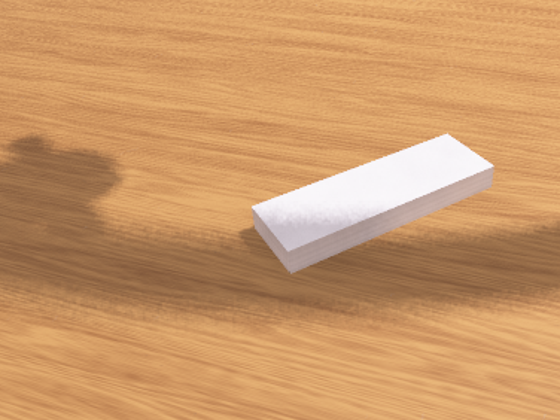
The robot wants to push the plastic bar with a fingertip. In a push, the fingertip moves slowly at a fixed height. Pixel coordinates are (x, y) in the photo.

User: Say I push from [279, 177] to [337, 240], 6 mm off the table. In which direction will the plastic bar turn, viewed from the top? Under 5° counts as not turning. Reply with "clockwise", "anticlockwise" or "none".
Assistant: anticlockwise
